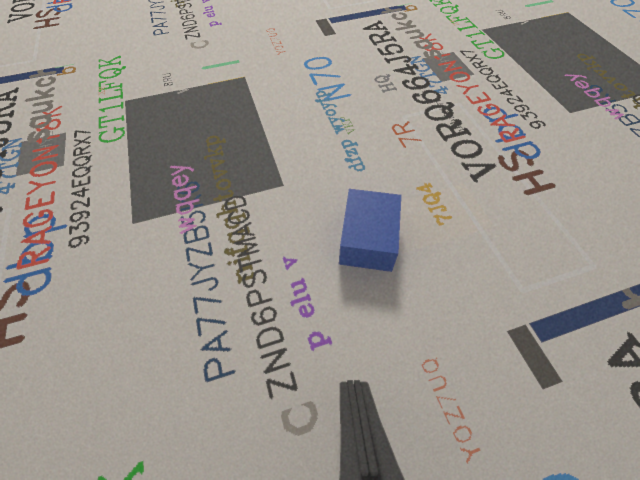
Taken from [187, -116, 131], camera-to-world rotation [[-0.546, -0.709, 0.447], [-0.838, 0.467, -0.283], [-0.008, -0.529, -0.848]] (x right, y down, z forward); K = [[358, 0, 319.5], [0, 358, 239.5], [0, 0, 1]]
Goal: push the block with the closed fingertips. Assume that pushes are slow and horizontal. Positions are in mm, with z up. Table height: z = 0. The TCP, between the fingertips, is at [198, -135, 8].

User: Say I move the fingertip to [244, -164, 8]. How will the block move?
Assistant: It slides, and turns clockwise by about 15° (seen from above).
